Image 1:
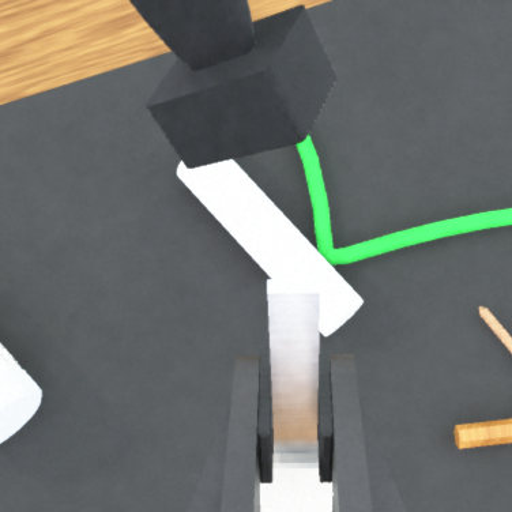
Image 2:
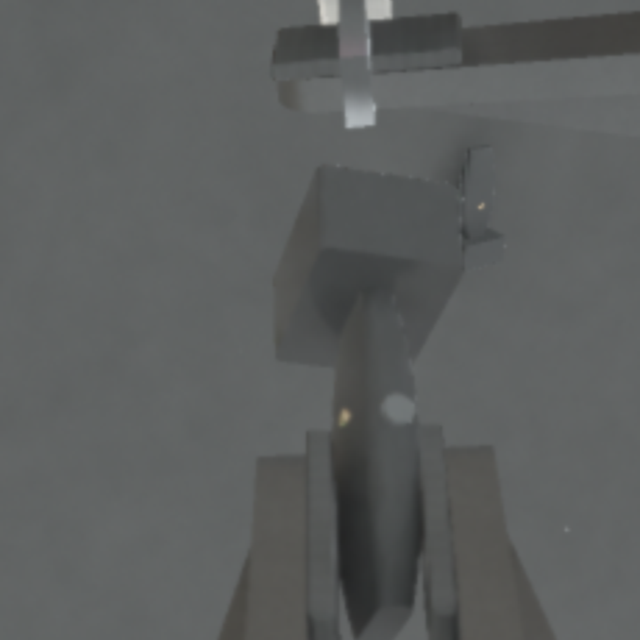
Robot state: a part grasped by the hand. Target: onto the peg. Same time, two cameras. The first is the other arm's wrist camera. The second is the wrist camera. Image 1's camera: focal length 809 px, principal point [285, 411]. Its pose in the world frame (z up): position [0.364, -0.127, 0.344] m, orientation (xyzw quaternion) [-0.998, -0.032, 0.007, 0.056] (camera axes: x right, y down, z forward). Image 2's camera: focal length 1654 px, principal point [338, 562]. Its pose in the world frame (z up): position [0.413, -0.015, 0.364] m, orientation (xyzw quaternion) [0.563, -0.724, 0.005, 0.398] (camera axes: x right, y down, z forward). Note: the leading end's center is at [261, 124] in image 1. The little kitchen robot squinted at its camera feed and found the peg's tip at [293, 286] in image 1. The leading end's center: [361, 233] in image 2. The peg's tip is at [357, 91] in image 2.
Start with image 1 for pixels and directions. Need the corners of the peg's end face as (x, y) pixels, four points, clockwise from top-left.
[267, 280], [319, 279], [320, 292], [267, 293]
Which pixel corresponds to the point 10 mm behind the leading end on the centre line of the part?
[213, 39]
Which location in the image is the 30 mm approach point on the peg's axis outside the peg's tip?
[291, 47]
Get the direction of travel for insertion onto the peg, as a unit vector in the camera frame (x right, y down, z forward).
[0.02, 0.67, 0.74]
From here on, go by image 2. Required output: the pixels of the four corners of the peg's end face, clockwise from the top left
[339, 57], [367, 54], [374, 124], [346, 127]
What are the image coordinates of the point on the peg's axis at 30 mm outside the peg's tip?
[364, 243]
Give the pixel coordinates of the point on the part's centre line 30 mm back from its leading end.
[380, 564]
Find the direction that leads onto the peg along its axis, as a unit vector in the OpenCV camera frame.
[-0.01, -0.61, 0.79]
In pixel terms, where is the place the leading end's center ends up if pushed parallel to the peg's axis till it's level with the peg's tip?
[357, 126]
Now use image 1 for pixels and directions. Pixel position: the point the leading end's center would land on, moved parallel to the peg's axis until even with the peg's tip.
[268, 284]
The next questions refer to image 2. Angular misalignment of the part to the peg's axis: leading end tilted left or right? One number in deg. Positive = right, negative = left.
0
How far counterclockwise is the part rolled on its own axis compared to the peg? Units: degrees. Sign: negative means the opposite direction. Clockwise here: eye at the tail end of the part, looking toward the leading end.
-21
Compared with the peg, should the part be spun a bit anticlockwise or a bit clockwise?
anticlockwise
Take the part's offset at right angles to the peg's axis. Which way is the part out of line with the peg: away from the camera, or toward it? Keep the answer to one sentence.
It is out of line away from the camera.
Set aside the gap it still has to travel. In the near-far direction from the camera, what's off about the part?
It's too far from the camera.
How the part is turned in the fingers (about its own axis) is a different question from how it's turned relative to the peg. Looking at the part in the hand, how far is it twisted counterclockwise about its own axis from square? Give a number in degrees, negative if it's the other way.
-18
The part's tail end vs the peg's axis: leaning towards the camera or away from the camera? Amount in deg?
Away, 26 deg
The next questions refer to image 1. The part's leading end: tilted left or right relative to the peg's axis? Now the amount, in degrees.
Right, 26 deg
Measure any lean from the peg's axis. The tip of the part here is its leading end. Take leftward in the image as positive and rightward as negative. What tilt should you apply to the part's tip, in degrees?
26°
